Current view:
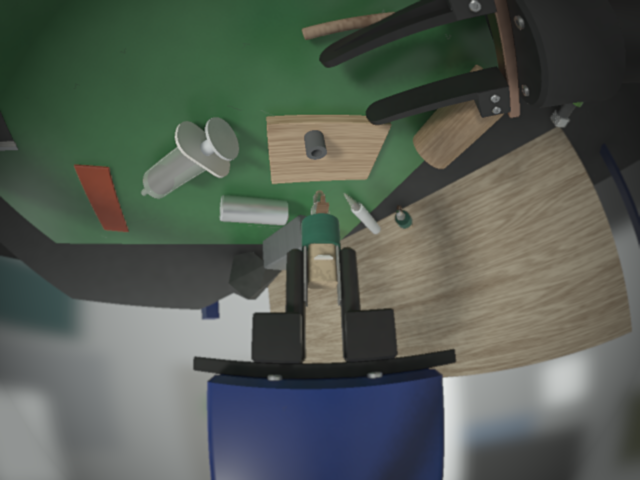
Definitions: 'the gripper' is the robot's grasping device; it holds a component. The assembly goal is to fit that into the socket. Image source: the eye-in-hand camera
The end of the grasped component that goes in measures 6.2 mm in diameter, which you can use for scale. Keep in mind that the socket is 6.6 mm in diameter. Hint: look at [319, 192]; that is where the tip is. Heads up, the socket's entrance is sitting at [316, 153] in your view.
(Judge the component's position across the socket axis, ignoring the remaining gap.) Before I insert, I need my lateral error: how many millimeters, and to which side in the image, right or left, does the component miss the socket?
1.8 mm, left
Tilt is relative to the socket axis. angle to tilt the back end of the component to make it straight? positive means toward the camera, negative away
-7°
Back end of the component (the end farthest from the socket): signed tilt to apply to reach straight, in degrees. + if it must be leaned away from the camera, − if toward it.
7°
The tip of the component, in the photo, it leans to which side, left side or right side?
right
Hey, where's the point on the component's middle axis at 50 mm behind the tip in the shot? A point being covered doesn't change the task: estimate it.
[322, 285]
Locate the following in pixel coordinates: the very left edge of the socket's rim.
[311, 154]
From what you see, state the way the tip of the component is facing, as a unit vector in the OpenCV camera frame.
[-0.02, -0.89, 0.46]
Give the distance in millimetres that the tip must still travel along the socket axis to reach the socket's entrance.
27.3 mm
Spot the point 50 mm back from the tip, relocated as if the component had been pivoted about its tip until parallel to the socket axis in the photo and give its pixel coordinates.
[333, 287]
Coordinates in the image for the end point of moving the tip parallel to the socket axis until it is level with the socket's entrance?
[313, 152]
